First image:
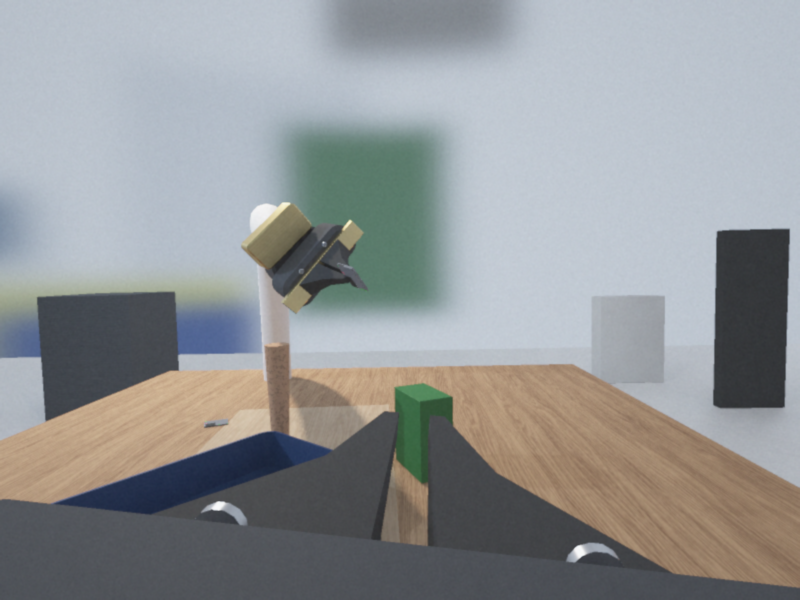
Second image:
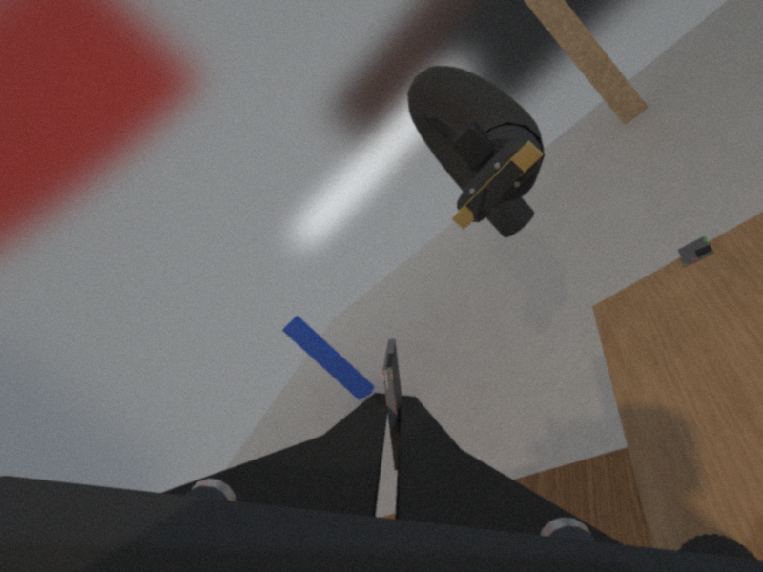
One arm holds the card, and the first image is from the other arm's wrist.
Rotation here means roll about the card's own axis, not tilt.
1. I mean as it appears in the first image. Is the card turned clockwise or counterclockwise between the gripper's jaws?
Clockwise
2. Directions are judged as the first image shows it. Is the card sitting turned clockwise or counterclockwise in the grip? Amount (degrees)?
Clockwise, 11°
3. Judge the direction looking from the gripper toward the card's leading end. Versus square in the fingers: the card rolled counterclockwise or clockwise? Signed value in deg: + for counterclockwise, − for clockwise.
11
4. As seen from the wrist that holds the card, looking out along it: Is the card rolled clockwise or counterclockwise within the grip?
Counterclockwise
